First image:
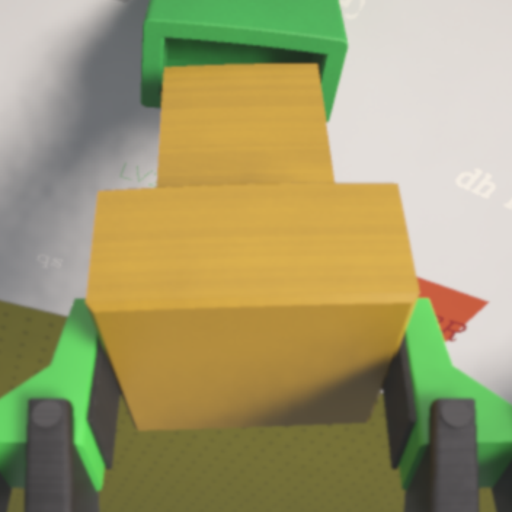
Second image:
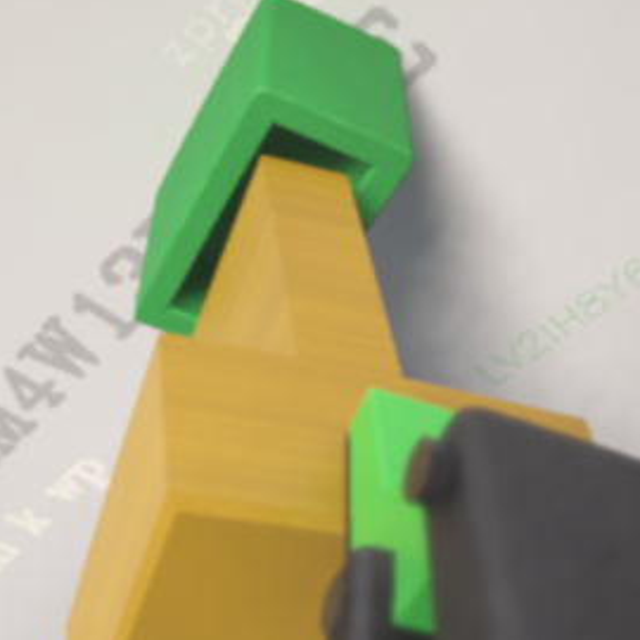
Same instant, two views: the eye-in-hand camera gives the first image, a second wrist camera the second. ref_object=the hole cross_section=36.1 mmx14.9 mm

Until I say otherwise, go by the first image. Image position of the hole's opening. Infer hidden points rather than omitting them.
(241, 73)
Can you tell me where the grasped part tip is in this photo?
(241, 85)
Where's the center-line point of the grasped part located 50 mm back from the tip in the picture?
(248, 265)
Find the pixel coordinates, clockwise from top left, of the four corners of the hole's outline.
(164, 39), (324, 56), (312, 107), (161, 92)
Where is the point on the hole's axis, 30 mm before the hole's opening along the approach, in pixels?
(239, 154)
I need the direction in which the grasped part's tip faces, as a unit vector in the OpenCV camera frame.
[-0.04, -0.89, 0.45]
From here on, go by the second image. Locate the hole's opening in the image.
(265, 241)
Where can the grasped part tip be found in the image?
(264, 260)
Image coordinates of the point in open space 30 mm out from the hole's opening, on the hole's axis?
(258, 374)
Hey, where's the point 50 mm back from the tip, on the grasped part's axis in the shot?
(307, 519)
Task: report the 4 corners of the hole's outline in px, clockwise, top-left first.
(274, 126), (371, 169), (258, 341), (170, 309)
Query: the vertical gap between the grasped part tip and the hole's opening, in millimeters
5 mm
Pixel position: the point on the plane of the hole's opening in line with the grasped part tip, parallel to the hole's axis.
(265, 240)
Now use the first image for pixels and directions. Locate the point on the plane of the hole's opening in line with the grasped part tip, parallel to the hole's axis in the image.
(241, 73)
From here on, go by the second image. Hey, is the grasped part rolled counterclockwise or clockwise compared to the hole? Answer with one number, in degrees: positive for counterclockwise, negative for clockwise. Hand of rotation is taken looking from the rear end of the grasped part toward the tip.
7
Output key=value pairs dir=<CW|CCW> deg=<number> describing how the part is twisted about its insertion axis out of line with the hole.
dir=CCW deg=7
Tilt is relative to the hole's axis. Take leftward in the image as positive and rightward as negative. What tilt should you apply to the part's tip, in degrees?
-7°
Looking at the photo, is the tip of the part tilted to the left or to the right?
To the left.
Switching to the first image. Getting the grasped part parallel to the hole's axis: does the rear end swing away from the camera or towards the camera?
Towards
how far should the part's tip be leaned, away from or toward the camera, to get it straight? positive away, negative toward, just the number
+7°
